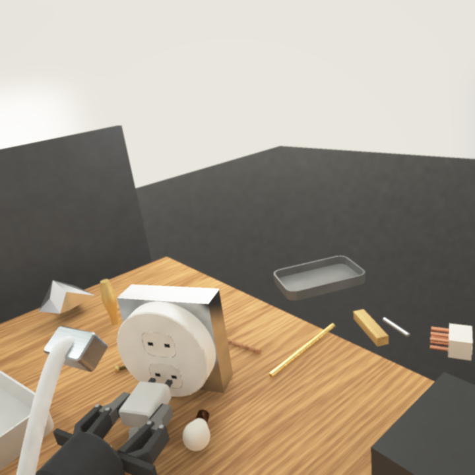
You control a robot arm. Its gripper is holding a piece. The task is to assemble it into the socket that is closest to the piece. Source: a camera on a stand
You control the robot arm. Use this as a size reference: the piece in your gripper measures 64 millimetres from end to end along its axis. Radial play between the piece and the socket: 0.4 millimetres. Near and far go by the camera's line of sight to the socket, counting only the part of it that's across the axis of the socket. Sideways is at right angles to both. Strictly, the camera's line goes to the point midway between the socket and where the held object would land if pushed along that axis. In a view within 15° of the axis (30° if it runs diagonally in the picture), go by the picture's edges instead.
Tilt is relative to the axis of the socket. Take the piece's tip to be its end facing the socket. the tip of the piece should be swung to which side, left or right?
right
